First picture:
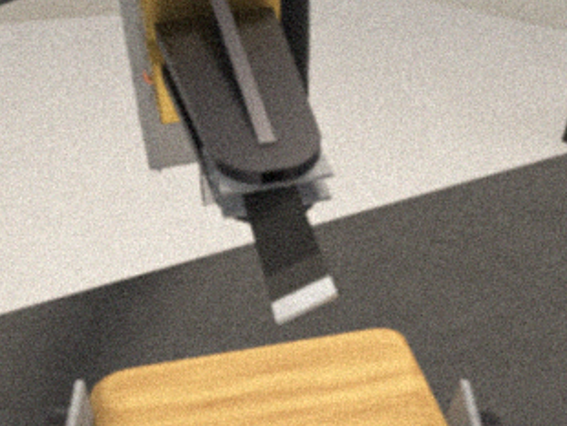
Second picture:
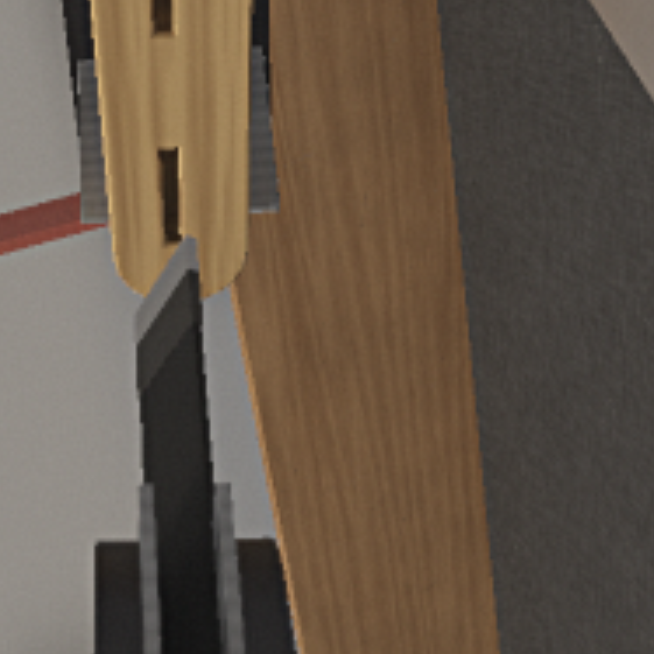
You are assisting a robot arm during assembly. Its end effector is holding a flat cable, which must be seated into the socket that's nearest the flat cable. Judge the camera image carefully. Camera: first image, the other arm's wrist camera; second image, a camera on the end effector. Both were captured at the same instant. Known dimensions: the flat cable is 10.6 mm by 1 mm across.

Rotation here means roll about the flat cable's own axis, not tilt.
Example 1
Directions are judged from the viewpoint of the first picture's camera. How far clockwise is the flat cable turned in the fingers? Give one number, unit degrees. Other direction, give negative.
-24.4
